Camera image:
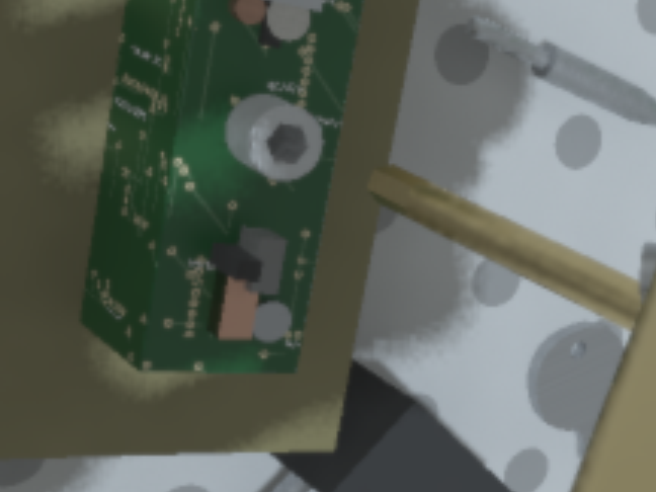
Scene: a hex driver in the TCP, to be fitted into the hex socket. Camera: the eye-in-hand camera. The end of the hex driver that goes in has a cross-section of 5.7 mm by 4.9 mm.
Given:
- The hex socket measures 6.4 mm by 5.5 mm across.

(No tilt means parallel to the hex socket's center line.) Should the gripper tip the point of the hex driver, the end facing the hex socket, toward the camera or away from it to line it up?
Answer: Away from it

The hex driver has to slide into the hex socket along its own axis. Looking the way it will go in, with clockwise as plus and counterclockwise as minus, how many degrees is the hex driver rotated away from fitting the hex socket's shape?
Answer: -19°

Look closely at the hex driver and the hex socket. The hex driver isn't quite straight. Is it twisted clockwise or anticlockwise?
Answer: anticlockwise

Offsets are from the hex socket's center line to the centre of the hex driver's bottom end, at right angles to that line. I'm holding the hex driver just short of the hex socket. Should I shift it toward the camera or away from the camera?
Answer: I should shift it toward the camera.

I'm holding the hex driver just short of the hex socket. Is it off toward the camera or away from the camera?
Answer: It's off away from the camera.

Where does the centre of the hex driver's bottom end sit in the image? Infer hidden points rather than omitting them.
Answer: x=384, y=183

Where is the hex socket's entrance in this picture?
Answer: x=287, y=144

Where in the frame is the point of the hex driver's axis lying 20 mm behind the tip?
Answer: x=467, y=224

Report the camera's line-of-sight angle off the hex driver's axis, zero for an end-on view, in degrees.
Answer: 34

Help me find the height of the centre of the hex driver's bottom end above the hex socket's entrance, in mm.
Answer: 20.4

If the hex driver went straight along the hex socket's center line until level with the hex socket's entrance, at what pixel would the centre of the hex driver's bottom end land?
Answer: x=313, y=147

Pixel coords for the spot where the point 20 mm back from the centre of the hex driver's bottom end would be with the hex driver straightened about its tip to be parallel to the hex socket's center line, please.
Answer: x=463, y=222
